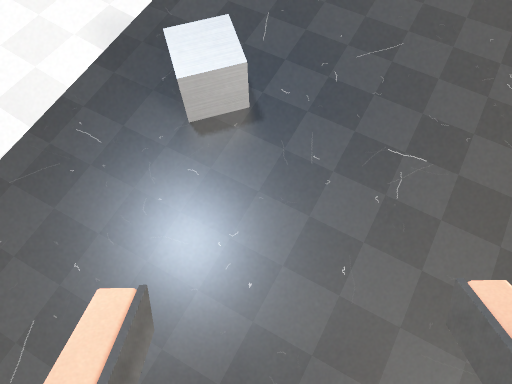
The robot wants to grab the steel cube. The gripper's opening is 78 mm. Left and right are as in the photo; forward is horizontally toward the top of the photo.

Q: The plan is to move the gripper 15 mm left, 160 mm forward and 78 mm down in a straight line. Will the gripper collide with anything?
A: Yes.
